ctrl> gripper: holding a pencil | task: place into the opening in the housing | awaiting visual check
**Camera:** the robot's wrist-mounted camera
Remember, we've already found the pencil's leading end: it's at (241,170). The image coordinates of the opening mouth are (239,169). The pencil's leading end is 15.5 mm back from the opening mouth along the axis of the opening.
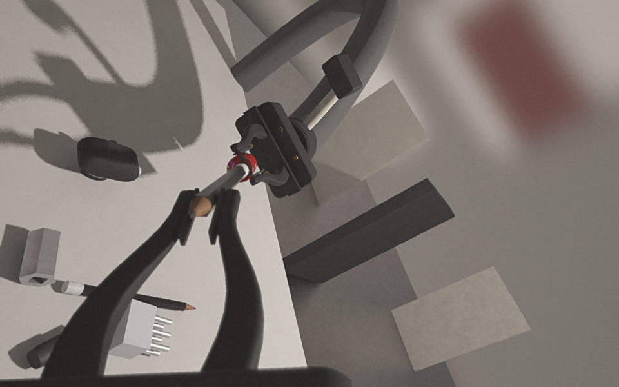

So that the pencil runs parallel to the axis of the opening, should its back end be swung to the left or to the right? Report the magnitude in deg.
1 degree right
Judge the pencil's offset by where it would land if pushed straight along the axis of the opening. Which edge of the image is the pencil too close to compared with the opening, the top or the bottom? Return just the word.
top
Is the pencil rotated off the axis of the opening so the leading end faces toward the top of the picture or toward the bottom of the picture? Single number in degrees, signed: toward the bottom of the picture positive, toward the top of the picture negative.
1
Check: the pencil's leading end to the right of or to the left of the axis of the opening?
right
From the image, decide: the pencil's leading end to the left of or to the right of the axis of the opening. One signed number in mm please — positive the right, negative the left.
3.2
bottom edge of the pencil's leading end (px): (241,175)
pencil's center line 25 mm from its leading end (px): (236,175)
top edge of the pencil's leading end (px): (241,164)
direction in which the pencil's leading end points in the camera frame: [-0.04, -0.19, 0.98]
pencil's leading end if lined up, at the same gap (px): (237,172)
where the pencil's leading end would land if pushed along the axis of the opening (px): (244,167)
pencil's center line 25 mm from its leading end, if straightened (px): (236,175)
